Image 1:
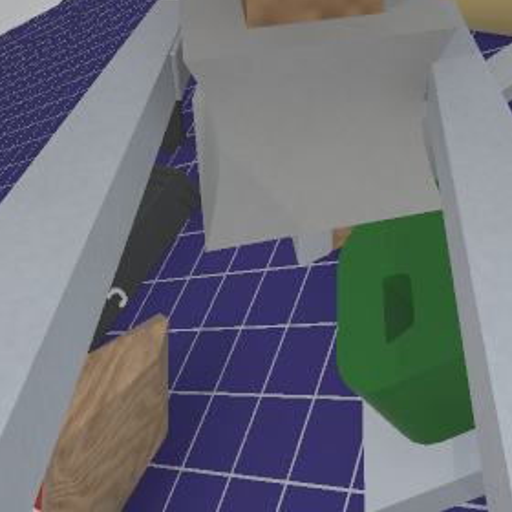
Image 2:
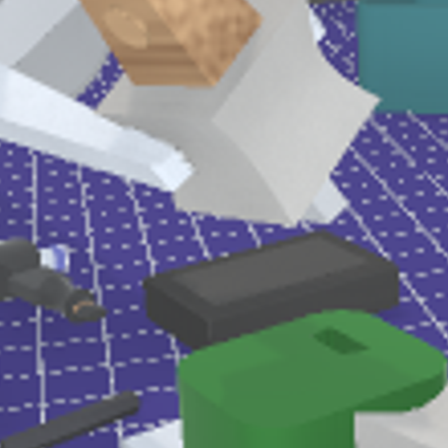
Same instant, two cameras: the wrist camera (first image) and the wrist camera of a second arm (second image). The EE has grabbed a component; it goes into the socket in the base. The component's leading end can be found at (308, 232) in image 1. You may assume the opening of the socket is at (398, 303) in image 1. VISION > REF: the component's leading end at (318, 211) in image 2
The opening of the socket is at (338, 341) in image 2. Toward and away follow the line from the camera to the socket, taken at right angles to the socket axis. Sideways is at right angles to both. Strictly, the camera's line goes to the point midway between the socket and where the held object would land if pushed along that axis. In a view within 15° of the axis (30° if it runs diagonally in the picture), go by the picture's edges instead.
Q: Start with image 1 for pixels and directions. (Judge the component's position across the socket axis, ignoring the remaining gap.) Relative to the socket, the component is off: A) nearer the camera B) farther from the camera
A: A

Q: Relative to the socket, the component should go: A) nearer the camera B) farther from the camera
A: B

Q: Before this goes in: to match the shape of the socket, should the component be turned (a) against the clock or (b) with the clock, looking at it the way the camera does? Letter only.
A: b

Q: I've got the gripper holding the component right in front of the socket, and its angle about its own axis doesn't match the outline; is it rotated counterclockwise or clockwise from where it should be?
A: It's rotated 14° counterclockwise from where it should be.

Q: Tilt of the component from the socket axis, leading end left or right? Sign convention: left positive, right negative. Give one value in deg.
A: 30

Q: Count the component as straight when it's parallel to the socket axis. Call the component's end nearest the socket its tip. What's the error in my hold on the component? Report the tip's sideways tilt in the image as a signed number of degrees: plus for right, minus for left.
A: -30°
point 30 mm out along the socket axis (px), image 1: (289, 193)
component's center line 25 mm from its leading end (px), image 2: (248, 120)
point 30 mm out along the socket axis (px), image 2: (331, 192)
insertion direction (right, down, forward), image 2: [0.06, 0.95, 0.32]
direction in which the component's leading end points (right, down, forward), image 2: [0.52, 0.64, 0.56]
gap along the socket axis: 25.3 mm
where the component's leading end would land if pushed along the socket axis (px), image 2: (323, 334)
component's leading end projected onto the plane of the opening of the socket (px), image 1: (401, 324)

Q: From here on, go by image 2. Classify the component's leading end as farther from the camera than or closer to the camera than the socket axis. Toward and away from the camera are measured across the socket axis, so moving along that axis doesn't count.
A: farther

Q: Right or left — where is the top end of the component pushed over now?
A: It is pushed over to the left.

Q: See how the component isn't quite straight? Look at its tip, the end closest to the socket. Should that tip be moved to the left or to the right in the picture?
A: Left
